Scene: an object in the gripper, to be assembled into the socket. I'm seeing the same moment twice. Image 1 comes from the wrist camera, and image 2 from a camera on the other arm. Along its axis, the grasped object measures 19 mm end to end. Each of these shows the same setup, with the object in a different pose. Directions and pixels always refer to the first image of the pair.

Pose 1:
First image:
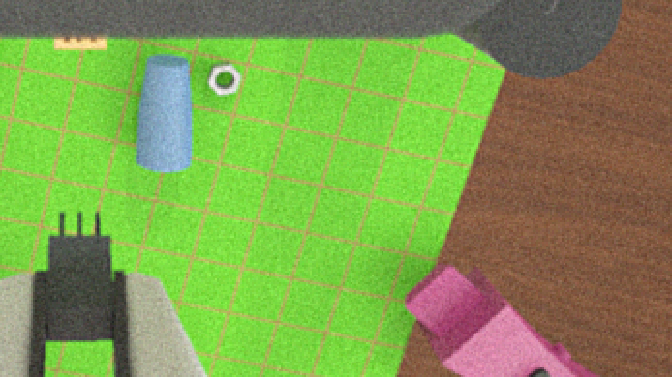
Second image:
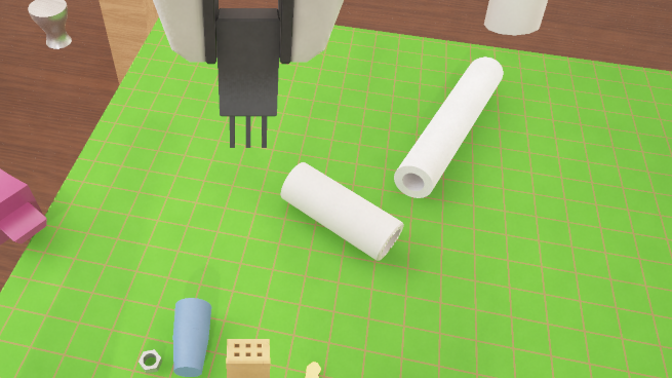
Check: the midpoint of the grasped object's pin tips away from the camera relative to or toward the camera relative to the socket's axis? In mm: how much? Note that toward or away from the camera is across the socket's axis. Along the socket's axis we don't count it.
0 mm
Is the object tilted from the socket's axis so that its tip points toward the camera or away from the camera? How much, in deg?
0°
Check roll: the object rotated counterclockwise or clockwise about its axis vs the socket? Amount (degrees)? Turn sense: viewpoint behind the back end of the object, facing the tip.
0°
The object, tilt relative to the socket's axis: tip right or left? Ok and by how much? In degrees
0°
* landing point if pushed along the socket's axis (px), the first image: (79, 34)

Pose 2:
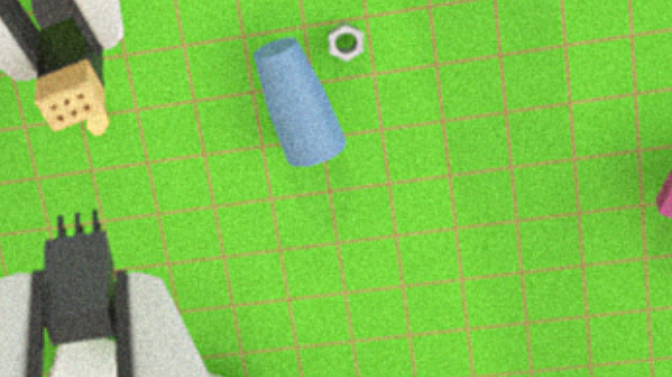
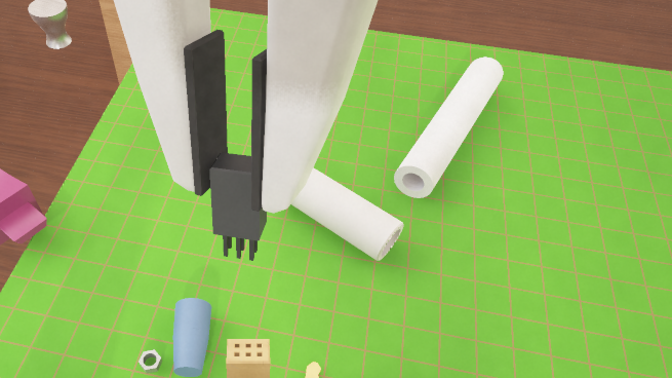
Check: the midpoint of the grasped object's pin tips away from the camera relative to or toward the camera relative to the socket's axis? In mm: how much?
0 mm
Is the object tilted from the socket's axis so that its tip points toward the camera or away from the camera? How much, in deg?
0°
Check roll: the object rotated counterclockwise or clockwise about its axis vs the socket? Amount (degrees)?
clockwise, 14°
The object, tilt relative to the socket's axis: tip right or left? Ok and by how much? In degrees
0°
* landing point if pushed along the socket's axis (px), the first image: (79, 107)

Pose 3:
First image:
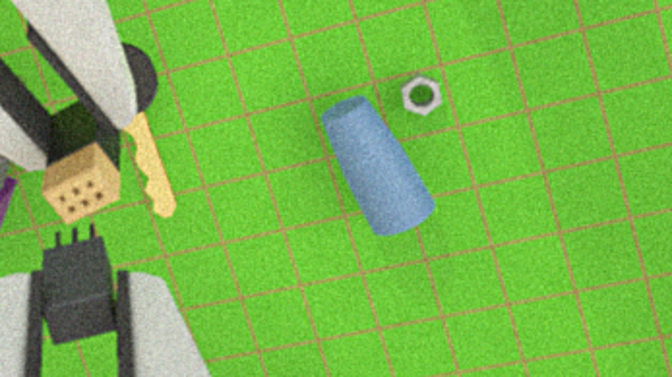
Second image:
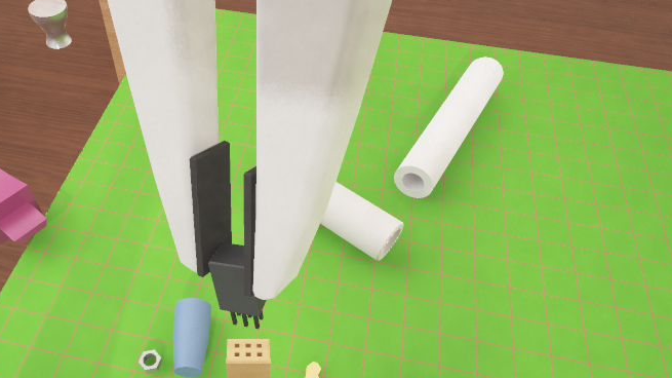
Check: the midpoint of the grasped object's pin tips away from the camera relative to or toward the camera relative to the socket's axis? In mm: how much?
0 mm
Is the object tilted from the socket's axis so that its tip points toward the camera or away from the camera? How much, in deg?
away, 8°
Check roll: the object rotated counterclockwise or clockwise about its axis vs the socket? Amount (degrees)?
clockwise, 19°
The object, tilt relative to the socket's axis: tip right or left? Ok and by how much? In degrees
left, 4°
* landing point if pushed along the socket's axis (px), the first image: (80, 198)

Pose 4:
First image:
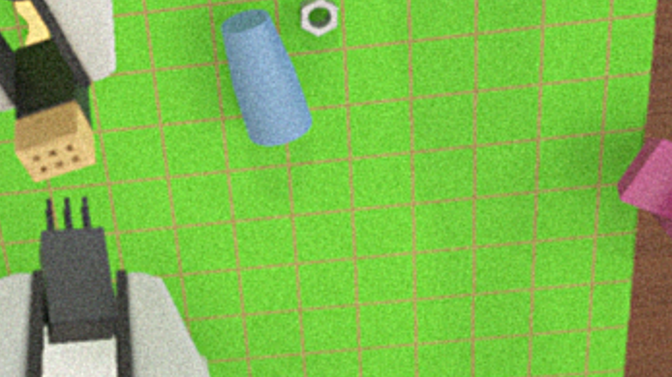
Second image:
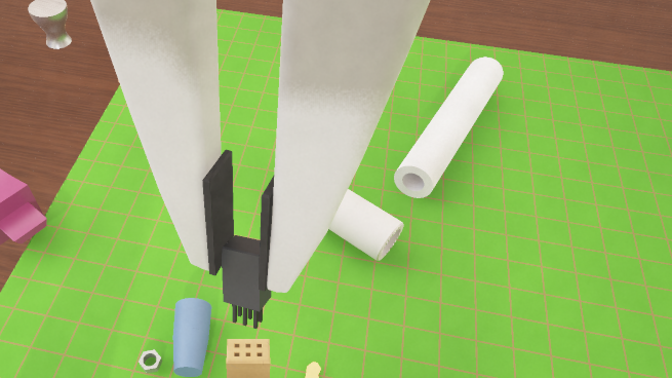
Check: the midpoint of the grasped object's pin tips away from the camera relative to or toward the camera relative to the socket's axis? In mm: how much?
away, 3 mm
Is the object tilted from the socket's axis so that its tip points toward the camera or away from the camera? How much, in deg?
toward, 8°
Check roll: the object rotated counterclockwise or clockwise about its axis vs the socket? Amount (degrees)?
clockwise, 26°
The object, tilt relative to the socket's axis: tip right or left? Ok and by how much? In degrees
left, 4°
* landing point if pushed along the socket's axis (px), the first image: (63, 170)

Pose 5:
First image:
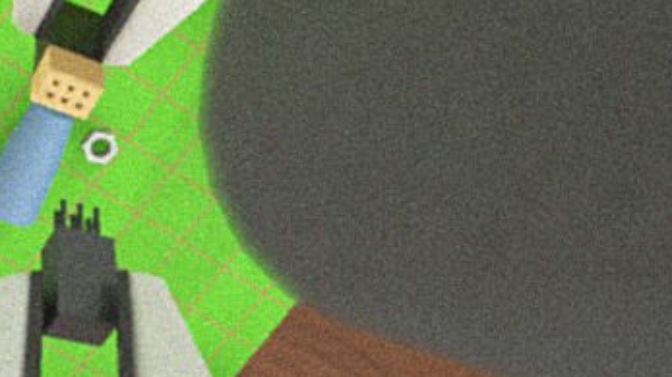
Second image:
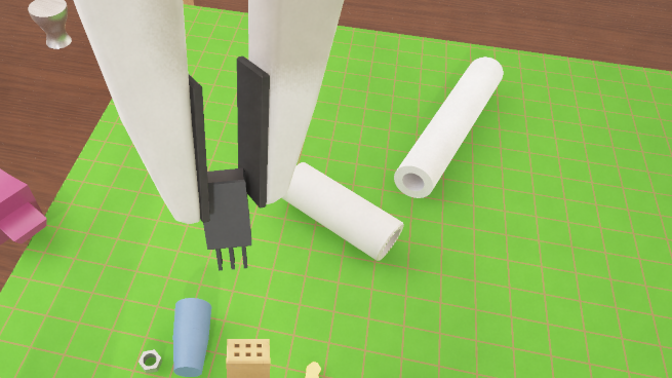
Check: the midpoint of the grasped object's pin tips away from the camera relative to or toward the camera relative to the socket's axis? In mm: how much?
away, 4 mm
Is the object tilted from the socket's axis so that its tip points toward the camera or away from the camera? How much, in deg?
toward, 9°
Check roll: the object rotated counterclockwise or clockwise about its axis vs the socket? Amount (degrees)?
counterclockwise, 2°
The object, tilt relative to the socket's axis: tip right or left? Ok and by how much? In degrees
left, 2°
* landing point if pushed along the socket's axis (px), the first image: (76, 115)
